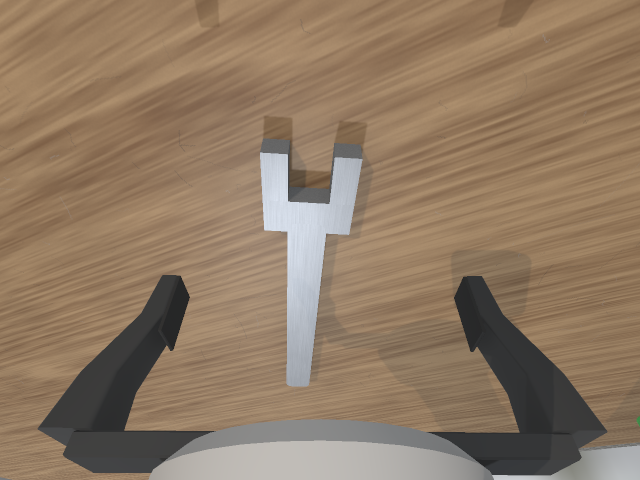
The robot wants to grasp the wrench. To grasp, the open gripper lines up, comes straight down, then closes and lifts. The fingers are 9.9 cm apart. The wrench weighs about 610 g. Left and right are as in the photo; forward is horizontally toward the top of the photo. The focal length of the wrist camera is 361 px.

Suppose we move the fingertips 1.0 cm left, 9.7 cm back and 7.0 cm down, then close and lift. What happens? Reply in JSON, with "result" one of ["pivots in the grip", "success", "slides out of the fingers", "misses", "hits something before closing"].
{"result": "success"}

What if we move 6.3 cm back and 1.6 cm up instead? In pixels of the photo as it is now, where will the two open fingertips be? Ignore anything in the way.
(213, 399) and (429, 400)
